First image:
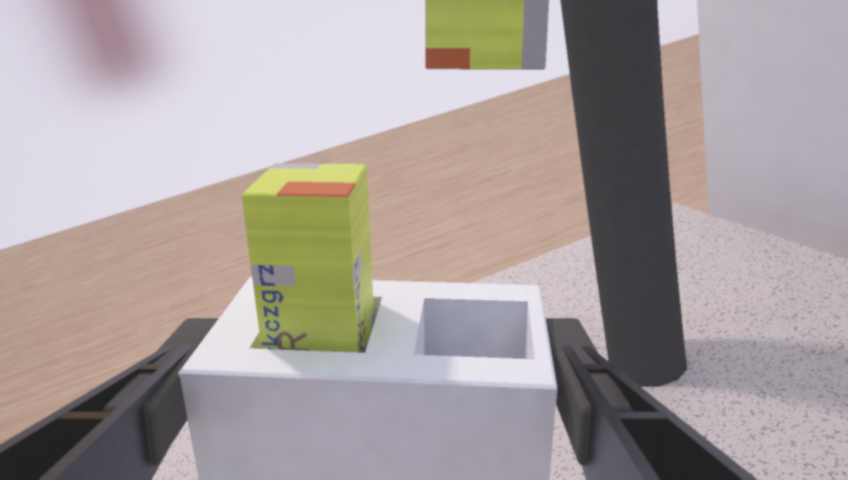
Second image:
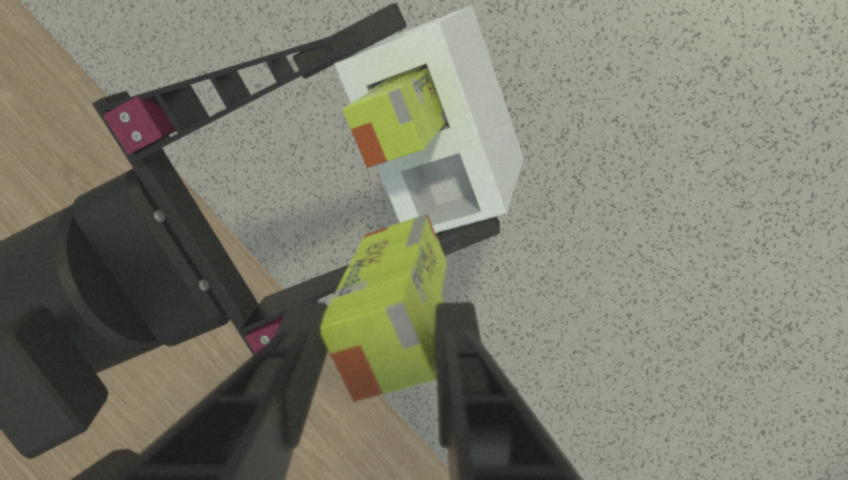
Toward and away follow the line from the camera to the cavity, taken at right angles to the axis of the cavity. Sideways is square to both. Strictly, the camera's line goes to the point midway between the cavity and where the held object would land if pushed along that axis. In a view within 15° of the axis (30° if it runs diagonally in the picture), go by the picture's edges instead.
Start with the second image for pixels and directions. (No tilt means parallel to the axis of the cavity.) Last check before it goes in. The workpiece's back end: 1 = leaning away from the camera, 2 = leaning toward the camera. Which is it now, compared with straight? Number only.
2

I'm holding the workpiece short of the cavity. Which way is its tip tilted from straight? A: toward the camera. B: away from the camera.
B

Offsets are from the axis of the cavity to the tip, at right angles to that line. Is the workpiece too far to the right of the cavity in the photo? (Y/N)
Y

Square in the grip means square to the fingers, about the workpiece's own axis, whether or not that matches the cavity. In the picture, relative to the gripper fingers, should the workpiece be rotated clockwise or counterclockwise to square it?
It should be rotated clockwise.

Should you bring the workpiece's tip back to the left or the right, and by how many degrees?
The right, 5.3°

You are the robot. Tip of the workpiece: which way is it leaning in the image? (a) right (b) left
b

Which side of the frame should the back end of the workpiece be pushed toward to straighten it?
Left
